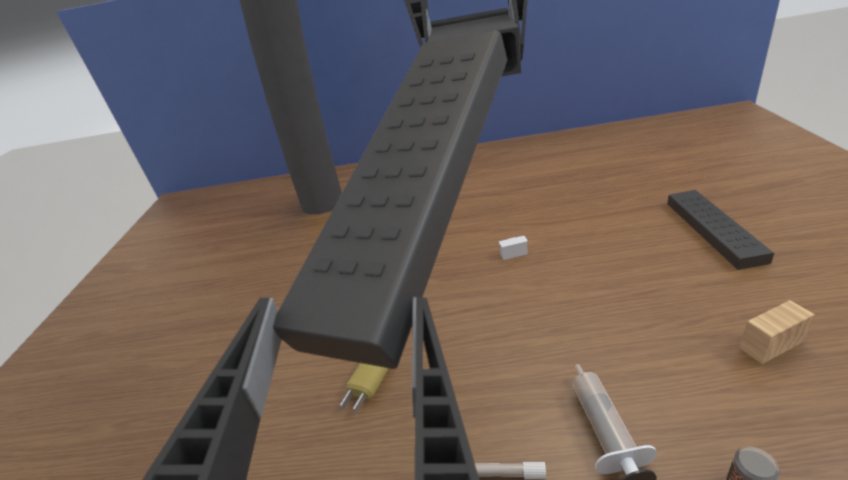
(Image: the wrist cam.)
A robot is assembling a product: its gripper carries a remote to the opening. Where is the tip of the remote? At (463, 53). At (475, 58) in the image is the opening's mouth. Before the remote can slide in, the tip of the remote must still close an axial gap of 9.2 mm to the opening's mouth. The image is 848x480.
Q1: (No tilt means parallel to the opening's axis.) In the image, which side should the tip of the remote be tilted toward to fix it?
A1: Left
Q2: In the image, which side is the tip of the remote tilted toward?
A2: Right
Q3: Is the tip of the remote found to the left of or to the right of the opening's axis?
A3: Left
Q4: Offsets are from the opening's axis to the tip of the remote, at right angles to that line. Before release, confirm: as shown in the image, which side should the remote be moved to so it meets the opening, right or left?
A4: Right
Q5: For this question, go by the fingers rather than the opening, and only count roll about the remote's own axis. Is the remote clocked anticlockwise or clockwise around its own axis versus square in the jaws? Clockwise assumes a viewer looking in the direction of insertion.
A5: Anticlockwise
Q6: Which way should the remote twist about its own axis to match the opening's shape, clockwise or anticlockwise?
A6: Clockwise
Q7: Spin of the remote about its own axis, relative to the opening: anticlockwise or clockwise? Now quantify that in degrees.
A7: 6 degrees anticlockwise
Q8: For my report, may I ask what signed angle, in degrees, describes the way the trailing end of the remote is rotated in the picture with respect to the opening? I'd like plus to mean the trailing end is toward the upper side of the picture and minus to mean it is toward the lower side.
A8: -24°
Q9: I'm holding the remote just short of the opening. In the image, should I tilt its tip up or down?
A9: Down
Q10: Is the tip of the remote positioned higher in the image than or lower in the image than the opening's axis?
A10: Higher
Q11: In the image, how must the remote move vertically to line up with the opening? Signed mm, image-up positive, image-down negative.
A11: -3.4 mm
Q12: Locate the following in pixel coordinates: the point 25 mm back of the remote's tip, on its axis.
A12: (447, 90)
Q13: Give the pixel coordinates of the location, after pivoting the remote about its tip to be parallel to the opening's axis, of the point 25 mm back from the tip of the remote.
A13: (464, 64)
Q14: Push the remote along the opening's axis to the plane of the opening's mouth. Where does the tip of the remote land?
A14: (463, 49)
